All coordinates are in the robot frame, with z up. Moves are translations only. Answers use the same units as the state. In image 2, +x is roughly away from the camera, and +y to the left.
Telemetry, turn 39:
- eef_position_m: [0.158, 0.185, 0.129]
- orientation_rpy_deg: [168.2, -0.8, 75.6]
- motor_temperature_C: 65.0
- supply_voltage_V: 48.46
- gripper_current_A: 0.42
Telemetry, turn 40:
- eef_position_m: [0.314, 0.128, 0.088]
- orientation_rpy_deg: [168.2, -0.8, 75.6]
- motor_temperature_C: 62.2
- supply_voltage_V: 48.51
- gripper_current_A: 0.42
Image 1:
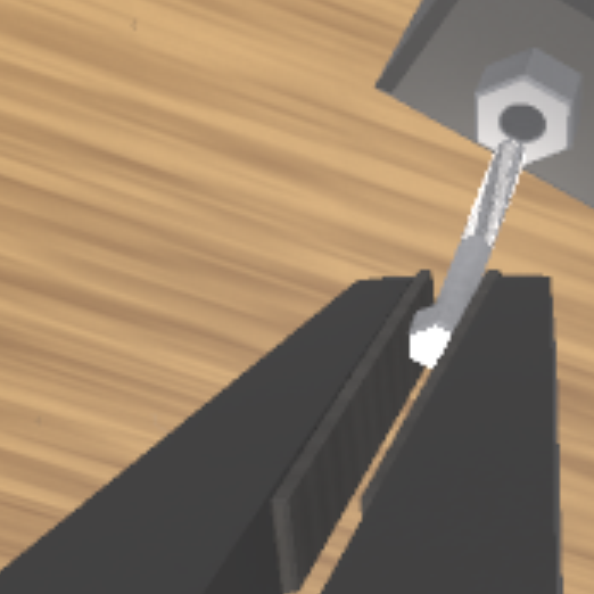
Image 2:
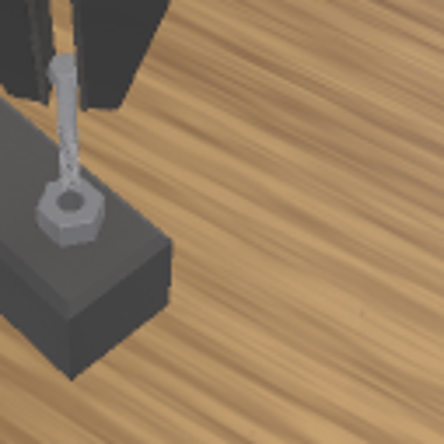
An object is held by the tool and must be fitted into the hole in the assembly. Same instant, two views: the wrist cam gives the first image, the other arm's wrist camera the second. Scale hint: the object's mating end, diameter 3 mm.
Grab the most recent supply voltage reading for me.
48.51 V
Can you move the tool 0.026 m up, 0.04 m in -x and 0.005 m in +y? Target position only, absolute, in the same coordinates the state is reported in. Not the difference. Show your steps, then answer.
Now at [0.314, 0.128, 0.088]
Move by [-0.040, 0.005, 0.026]
x: 0.314 - 0.040 = 0.274
y: 0.128 + 0.005 = 0.133
z: 0.088 + 0.026 = 0.114
Answer: [0.274, 0.133, 0.114]
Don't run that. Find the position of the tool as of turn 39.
[0.158, 0.185, 0.129]
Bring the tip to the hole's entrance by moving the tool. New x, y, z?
[0.314, 0.128, 0.083]
